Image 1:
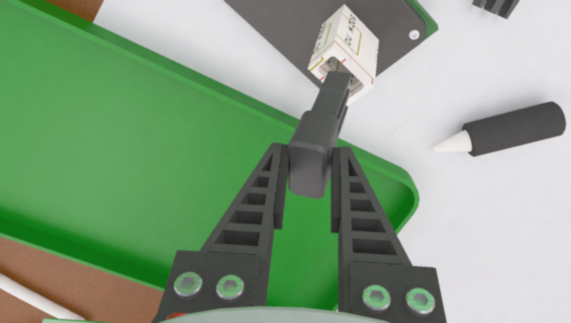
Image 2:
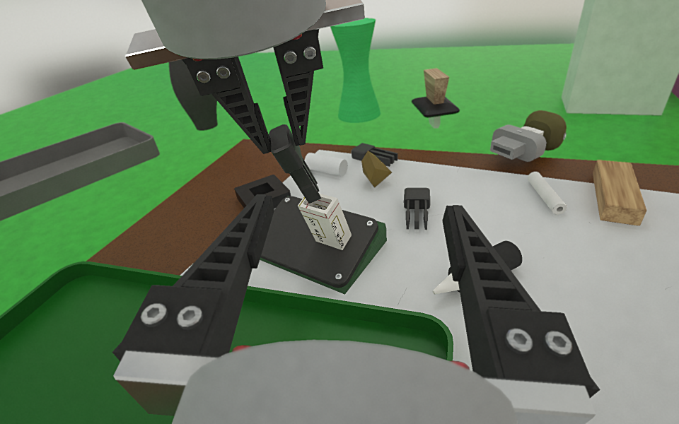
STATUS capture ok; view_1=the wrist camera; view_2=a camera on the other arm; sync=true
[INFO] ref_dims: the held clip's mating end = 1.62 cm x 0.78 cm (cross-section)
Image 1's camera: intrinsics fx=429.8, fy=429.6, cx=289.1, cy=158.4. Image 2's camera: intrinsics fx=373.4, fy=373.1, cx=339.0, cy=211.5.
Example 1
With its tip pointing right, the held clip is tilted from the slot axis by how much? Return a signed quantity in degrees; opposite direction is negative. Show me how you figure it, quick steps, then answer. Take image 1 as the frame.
Tip at (338, 90)
30 mm back along its center line: (317, 143)
If it were straight, that would be at (327, 145)
The difference has a component of 9.8 px left
At about 3.4 px/mm, that's 9.8 / 3.4 = 2.9 mm
Its back end leans asin(2.9 / 30) = 6° that way, so its tip points right
=> 6

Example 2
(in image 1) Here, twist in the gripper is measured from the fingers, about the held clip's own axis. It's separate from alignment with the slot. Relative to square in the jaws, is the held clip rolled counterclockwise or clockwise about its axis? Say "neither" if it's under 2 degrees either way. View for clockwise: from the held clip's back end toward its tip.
neither

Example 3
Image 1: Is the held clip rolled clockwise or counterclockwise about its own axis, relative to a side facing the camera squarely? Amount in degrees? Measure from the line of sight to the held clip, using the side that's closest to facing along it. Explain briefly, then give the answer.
Across its tip, its midline runs from (327, 88) to (349, 92)
Square to the camera, that would run from (328, 86) to (349, 94)
So it's rolled about 14° counterclockwise
=> counterclockwise, 14 degrees

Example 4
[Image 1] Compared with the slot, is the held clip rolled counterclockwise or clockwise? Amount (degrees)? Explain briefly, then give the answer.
Across its tip, its midline runs from (327, 88) to (349, 92)
Matched to the slot, that would run from (330, 96) to (346, 84)
So it's rolled about 48° clockwise
=> clockwise, 48 degrees
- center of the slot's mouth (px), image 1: (341, 77)
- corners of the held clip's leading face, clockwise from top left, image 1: (328, 70), (351, 73), (347, 109), (326, 106)
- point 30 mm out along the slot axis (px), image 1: (330, 127)
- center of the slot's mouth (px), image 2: (317, 201)
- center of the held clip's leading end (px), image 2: (313, 192)
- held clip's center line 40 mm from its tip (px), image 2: (281, 142)
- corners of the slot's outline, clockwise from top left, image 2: (309, 193), (332, 199), (325, 210), (302, 203)
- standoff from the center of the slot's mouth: 8.4 mm
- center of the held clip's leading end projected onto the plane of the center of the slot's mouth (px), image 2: (317, 202)
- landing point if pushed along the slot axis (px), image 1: (341, 78)
